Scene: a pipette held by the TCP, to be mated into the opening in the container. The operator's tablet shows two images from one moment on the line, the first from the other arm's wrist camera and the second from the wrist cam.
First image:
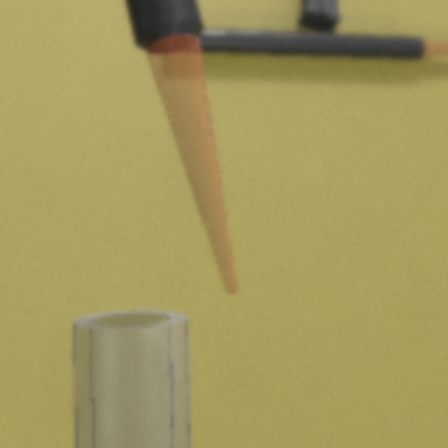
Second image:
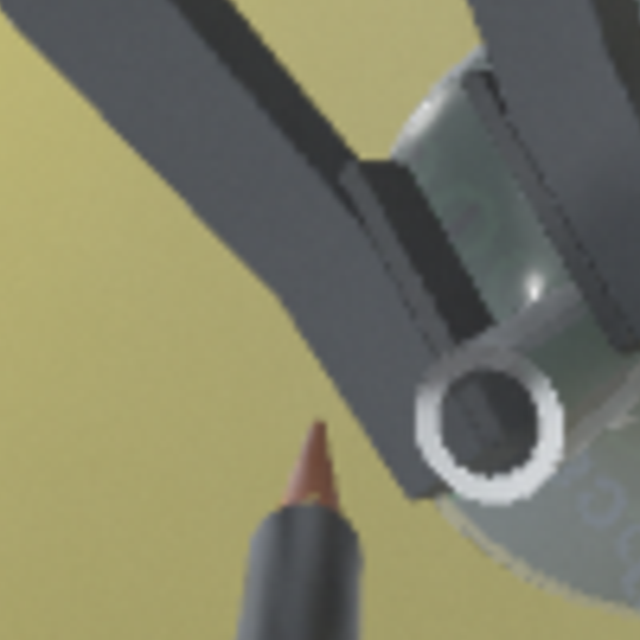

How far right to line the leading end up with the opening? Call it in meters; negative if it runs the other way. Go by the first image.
-0.0098
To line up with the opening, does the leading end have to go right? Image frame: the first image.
No
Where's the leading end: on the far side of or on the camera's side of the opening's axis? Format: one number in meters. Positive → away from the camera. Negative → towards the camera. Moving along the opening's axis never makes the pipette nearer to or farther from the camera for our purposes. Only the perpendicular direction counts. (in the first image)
-0.0069
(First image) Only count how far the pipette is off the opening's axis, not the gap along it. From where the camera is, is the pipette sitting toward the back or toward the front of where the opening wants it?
front
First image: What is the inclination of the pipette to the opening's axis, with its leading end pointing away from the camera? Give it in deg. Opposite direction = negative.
-16
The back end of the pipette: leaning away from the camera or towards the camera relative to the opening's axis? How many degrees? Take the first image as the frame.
Away, 16°
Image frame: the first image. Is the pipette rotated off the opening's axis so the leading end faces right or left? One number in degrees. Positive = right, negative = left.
12
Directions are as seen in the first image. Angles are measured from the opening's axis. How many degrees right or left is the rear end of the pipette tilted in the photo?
12° left.
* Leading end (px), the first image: [232, 292]
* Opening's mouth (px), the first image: [130, 319]
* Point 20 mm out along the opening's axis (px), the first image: [126, 109]
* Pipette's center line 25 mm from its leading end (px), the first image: [171, 42]
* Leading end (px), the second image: [317, 426]
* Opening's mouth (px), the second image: [488, 423]
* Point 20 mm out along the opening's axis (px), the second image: [396, 490]
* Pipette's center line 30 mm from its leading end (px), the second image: [303, 585]
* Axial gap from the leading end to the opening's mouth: 0.0030 m
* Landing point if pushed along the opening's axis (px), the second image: [332, 417]
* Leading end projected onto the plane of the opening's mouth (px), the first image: [234, 327]
